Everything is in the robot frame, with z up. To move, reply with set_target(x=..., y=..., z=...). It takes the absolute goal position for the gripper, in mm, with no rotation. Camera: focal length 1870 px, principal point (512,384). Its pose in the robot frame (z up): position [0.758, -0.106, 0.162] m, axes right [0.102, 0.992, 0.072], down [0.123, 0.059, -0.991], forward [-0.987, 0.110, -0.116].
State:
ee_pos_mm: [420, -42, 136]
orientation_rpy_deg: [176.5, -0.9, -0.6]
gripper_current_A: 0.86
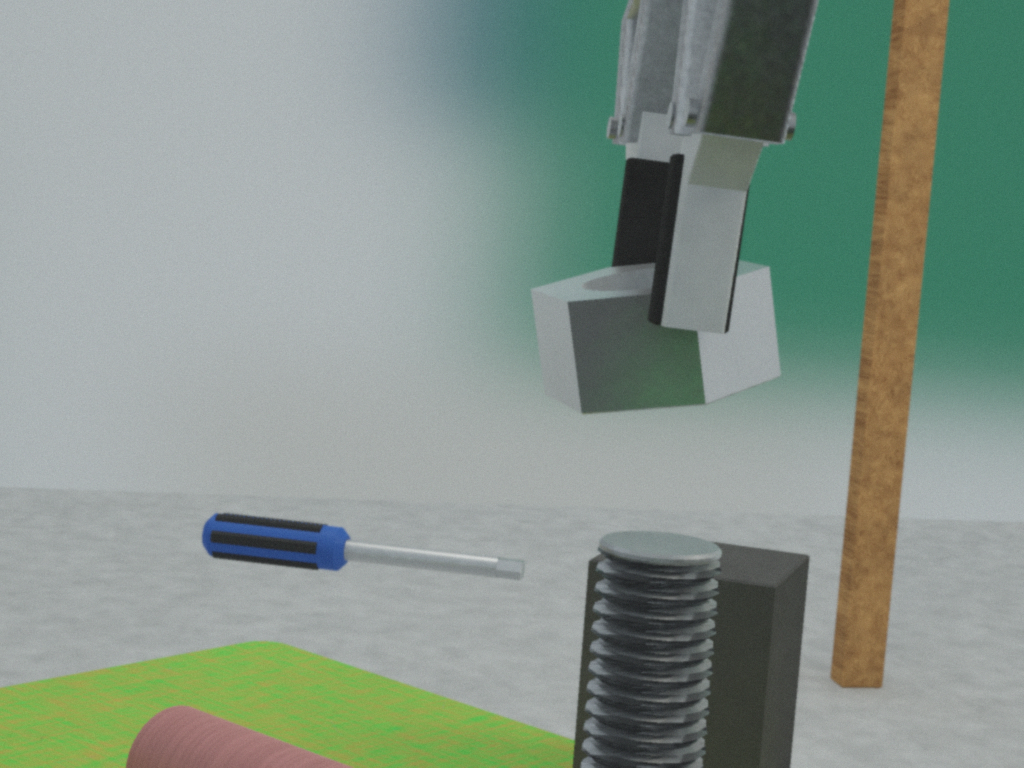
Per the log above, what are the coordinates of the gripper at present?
[420, -42, 136]
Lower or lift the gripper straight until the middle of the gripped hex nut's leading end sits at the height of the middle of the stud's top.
set_target(x=420, y=-42, z=107)
